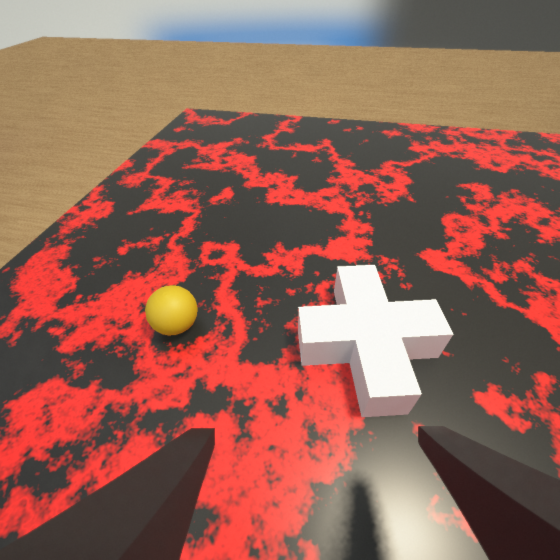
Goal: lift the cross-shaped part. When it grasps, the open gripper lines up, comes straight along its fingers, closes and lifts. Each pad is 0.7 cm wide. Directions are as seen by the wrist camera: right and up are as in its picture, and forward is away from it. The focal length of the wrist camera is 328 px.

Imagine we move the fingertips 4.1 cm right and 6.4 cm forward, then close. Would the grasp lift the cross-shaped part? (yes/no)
yes
